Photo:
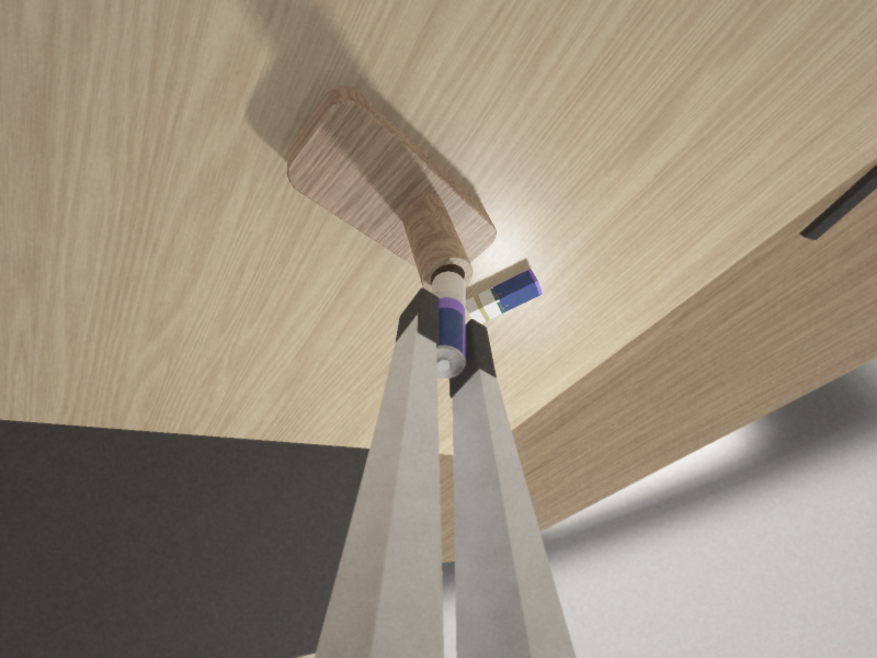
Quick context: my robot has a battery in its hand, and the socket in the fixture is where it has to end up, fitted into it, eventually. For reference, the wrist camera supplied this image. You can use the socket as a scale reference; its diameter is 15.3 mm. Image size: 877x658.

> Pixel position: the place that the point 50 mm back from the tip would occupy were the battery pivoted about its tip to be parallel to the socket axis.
[484, 382]
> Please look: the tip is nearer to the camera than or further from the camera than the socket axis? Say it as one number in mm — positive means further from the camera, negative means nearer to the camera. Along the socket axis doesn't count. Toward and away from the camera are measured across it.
1.2
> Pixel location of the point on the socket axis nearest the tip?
[449, 283]
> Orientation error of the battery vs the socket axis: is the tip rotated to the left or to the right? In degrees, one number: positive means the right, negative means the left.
12
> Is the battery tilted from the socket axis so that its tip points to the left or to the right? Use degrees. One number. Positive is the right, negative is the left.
12
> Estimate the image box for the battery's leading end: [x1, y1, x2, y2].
[432, 271, 465, 300]
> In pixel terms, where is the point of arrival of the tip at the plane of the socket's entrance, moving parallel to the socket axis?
[446, 280]
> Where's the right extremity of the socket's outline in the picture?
[464, 271]
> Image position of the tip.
[448, 286]
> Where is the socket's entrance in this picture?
[447, 278]
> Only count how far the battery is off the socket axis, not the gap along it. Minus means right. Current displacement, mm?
0.8 mm
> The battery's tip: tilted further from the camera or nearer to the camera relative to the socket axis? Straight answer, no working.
further
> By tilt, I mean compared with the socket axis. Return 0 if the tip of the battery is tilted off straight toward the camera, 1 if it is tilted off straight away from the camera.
1
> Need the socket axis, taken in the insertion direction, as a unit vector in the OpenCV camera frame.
[-0.23, -0.74, 0.63]
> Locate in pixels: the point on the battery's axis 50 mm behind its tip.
[443, 363]
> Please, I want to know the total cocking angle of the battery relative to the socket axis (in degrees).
21 deg
